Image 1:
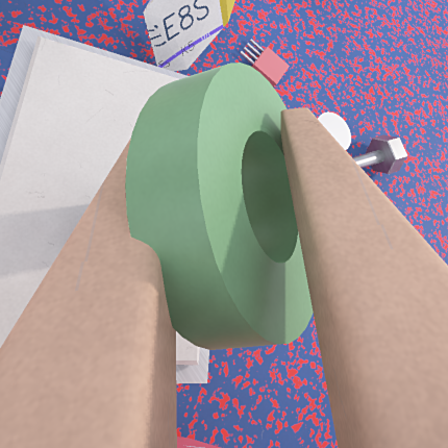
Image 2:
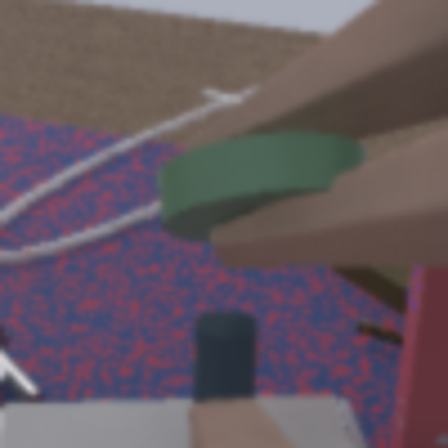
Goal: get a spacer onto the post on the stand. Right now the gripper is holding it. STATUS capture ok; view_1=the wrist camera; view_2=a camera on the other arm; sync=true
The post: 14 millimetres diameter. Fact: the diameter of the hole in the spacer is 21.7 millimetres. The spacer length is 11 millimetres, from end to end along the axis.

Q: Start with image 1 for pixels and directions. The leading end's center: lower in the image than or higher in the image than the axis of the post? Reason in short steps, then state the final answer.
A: Leading end at [213, 207], post at [151, 191]
Gap along the axis ≈ 21.9 mm
Pushed straight on, it lands at [169, 234]
Its miss has a component of 39.7 px toward the bottom of the picture
Scale that way ≈ 4.71 px/mm
Offset = 39.7 / 4.71 = 8.4 mm
Final answer: lower
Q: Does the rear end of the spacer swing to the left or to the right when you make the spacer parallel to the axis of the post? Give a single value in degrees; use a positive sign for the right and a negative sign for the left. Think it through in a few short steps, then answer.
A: Leading end at [213, 207]
10 mm back along its center line: [265, 196]
If it were straight, that would be at [239, 190]
The difference has a component of 31.6 px to the right
At about 5.61 px/mm, that's 31.6 / 5.61 = 5.6 mm
Its rear end leans asin(5.6 / 10) = 34° that way, so its leading end points to the left
Final answer: -34
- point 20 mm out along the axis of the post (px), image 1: [187, 160]
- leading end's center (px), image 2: [266, 219]
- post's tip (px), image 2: [226, 323]
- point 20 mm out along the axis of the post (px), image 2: [229, 236]
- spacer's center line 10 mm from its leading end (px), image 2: [262, 172]
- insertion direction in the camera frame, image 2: [-0.03, 0.85, 0.52]
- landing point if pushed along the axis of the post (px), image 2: [261, 313]
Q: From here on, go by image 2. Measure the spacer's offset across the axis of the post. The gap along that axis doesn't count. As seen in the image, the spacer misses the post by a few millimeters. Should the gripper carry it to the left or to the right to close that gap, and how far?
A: To the left, 7.6 mm
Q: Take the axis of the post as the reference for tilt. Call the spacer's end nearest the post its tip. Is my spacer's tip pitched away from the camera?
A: No.
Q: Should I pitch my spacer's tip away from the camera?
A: Yes.
